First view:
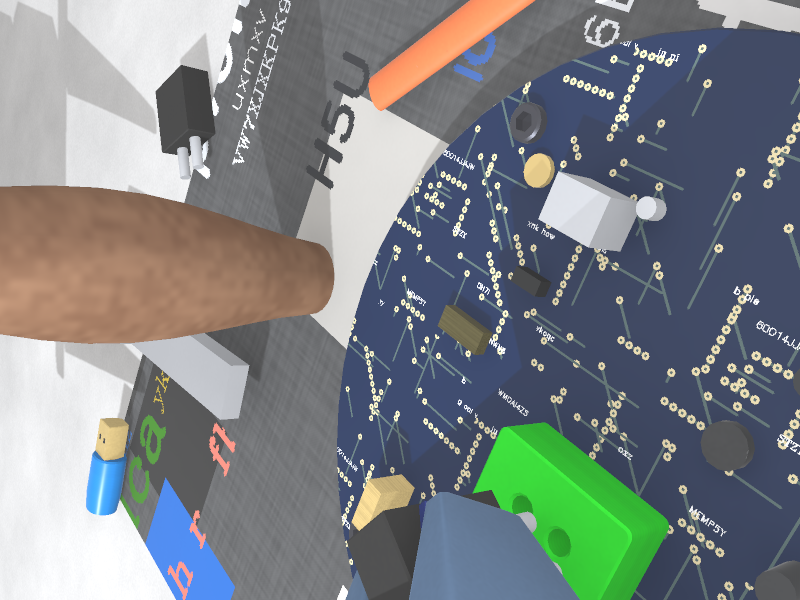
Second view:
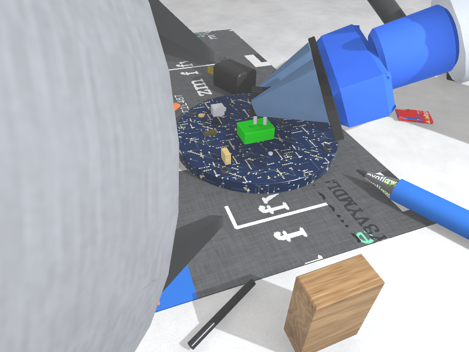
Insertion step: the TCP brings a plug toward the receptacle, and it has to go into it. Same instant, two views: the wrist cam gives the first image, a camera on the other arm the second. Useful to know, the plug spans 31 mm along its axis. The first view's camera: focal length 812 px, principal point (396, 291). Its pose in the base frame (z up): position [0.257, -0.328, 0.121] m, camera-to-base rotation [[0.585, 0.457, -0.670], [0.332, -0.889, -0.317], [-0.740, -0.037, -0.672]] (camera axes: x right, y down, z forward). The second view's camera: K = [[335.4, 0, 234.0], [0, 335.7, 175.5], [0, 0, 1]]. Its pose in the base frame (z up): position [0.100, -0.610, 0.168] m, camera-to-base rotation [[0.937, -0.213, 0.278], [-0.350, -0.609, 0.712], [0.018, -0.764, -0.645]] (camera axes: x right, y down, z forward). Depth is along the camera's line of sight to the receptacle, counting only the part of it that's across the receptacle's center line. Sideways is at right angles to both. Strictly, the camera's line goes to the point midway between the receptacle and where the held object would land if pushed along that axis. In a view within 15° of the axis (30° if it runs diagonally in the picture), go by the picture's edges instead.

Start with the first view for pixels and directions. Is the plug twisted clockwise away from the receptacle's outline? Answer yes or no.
Yes

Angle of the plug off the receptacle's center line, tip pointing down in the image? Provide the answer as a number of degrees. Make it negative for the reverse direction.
0.0

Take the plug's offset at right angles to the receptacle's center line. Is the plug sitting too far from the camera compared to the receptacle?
No

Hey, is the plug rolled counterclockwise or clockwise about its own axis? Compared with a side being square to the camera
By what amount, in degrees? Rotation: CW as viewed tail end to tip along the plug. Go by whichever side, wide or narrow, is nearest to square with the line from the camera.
12.9 degrees counterclockwise

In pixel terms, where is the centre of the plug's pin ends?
(540, 547)

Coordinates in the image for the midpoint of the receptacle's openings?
(538, 526)

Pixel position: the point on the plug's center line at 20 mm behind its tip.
(447, 573)

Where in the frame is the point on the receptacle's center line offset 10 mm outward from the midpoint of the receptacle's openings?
(495, 536)

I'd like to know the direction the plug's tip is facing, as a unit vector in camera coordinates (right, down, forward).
[0.74, 0.04, 0.67]

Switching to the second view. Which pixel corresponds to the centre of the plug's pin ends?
(259, 123)

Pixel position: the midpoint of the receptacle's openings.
(256, 125)

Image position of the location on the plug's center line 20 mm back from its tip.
(261, 101)

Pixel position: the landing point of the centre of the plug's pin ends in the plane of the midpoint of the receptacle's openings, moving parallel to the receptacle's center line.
(259, 125)

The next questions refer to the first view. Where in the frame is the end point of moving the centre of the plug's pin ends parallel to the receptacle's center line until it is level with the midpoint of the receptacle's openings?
(547, 545)
